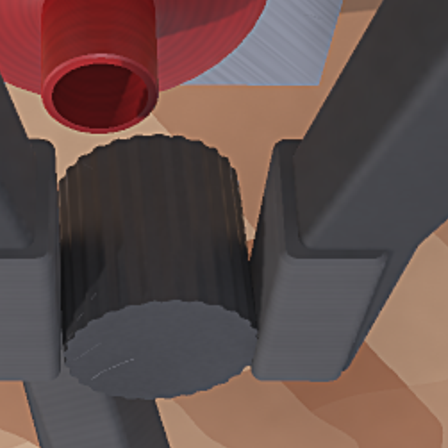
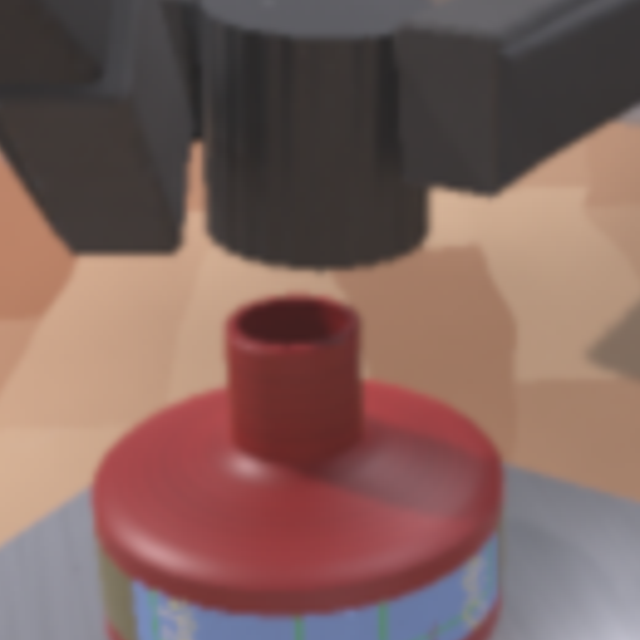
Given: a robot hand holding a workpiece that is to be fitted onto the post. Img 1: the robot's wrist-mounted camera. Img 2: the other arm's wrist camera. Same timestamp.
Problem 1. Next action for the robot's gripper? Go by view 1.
Swing the workpiece's rear end 2 degrees to the left, pivoting on its leading end. Shift the workpiece 5.1 mm to the left and 2.8 mm toward the viewer. Then push it straight on.
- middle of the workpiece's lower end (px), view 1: (147, 194)
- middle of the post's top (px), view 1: (100, 97)
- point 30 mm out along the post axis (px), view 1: (104, 319)
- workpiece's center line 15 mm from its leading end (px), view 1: (157, 305)
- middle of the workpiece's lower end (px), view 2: (317, 227)
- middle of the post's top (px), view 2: (292, 320)
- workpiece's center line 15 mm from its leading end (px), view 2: (319, 72)
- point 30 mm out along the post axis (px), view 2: (277, 25)
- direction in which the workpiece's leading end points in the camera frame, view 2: [-0.05, 0.90, 0.44]
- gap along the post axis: 12.0 mm
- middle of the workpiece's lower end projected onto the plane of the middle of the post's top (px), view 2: (322, 341)
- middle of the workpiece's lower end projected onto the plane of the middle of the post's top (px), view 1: (143, 111)

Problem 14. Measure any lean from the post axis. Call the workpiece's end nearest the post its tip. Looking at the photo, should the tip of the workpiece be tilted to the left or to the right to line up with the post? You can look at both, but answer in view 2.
To the right.
